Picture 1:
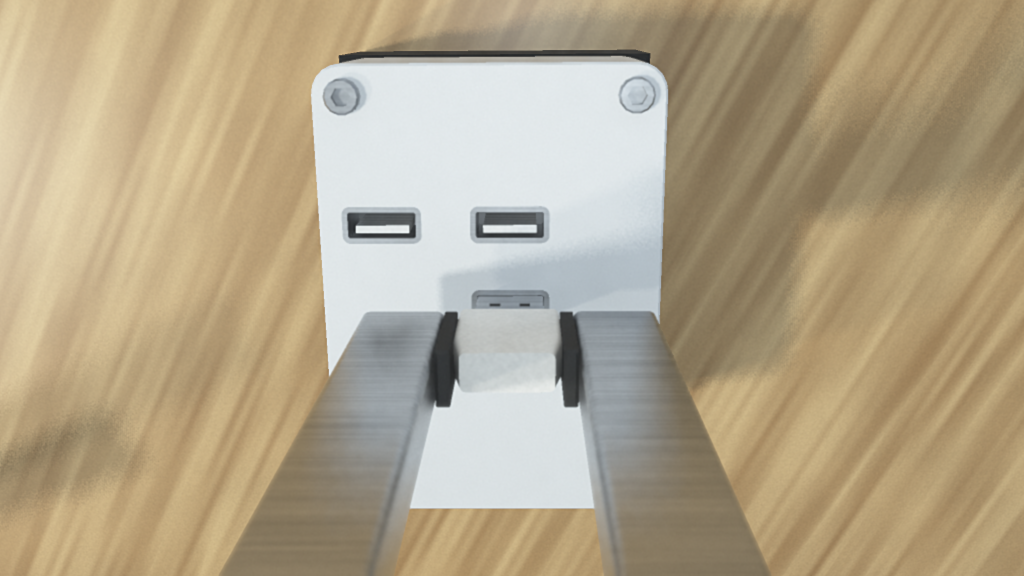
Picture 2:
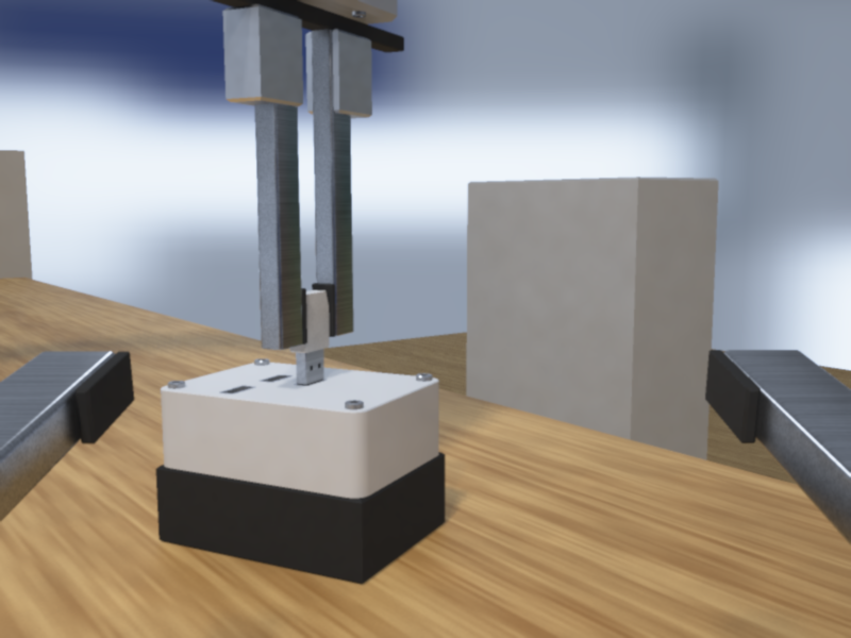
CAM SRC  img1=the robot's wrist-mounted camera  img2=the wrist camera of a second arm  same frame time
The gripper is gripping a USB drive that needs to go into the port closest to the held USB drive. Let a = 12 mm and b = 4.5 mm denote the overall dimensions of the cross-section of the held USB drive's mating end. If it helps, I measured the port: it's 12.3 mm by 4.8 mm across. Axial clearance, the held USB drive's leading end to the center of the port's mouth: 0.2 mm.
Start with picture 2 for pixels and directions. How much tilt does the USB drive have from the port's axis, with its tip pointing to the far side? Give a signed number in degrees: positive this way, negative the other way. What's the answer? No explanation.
0
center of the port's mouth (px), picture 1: (510, 307)
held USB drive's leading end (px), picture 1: (510, 307)
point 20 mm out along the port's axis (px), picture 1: (508, 343)
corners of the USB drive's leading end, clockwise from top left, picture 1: (477, 295), (543, 295), (543, 319), (477, 319)
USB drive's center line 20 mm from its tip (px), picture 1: (508, 343)
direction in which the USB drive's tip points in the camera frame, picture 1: [0.01, -0.27, 0.96]
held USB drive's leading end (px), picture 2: (310, 381)
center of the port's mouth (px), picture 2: (310, 382)
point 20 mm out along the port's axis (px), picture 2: (309, 328)
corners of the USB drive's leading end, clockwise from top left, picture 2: (296, 384), (314, 378), (324, 379), (306, 385)
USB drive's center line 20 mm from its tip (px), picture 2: (309, 327)
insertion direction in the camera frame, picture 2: [0.00, 0.99, 0.14]
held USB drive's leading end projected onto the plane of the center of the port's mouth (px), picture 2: (310, 382)
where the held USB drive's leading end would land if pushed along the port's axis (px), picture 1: (510, 307)
